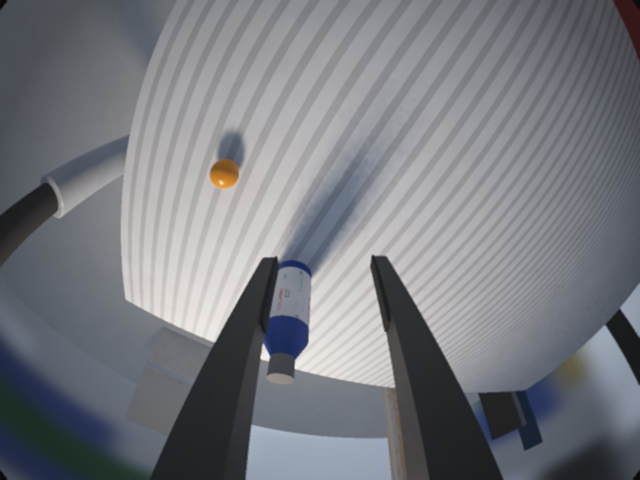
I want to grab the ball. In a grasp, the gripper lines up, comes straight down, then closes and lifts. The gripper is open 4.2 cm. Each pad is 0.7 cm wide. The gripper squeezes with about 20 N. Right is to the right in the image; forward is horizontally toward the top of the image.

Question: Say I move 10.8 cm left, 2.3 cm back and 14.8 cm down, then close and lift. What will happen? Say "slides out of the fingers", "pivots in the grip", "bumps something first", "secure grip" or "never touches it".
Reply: slides out of the fingers

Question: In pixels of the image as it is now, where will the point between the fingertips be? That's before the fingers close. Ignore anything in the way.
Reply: [222, 189]

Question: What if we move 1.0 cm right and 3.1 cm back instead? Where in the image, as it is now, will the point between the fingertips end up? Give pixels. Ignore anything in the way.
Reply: [342, 306]

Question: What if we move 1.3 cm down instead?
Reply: [324, 244]

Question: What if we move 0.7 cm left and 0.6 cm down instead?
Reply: [309, 253]

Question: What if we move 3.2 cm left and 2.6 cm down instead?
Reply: [266, 230]
